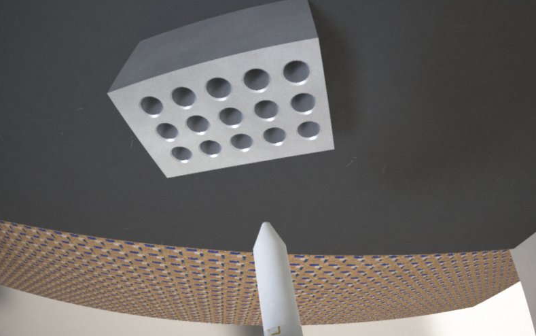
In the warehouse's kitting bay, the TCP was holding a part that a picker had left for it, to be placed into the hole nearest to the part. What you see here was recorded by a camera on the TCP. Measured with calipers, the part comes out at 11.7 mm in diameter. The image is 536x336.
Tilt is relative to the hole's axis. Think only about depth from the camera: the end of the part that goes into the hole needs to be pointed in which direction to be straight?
Toward the camera
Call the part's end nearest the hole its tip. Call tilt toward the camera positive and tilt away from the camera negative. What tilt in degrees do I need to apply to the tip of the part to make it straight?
+4°
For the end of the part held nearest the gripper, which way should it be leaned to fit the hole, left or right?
left
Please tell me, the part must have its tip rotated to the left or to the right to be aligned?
To the right.
